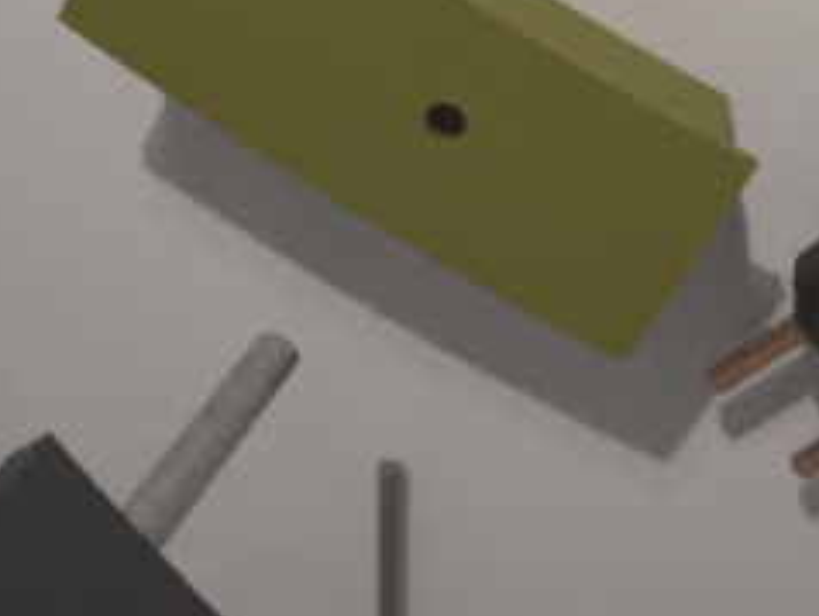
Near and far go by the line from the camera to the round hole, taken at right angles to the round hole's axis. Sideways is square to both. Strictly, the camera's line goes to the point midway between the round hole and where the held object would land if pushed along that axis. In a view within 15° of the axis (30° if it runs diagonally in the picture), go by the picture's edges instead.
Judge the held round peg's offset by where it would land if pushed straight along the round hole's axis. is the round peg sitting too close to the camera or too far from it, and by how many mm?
too close to the camera, 1.1 mm
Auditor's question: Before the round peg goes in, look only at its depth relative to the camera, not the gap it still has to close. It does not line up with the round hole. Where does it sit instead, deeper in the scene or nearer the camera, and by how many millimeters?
Nearer the camera, 1.1 mm
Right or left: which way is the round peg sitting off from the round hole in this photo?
left
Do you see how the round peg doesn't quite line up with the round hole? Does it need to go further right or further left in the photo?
It needs to go further right.
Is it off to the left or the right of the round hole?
left
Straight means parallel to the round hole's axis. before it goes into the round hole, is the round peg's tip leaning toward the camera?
yes
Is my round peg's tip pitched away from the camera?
No.
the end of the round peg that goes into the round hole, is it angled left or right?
right
